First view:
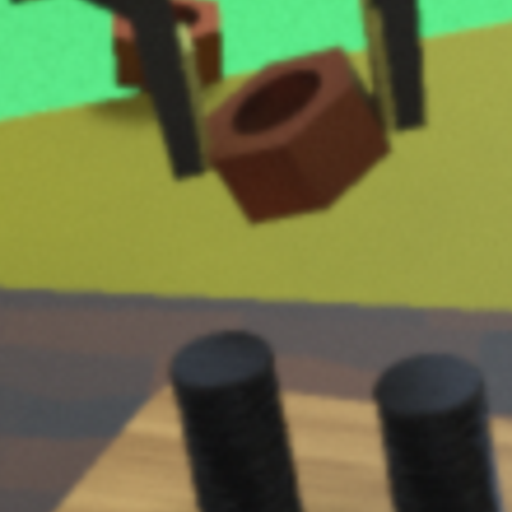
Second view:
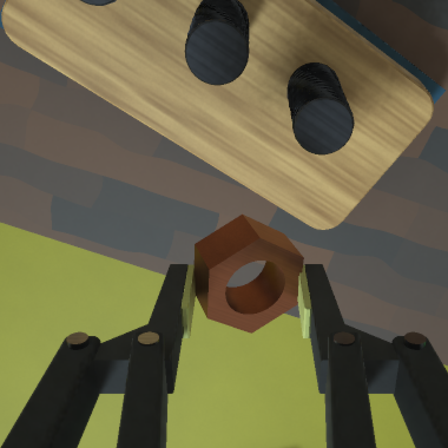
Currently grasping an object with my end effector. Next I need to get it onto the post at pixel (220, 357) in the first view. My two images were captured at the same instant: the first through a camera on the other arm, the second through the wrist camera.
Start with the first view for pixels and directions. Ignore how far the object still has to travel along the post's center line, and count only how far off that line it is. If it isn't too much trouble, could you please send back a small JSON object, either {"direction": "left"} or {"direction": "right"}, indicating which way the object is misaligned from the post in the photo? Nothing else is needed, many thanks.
{"direction": "right"}
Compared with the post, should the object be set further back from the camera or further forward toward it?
Further forward
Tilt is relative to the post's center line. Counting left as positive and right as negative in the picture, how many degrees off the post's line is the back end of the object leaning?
20°
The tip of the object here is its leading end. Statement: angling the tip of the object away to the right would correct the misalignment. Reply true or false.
false
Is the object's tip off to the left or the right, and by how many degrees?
The right, 20°
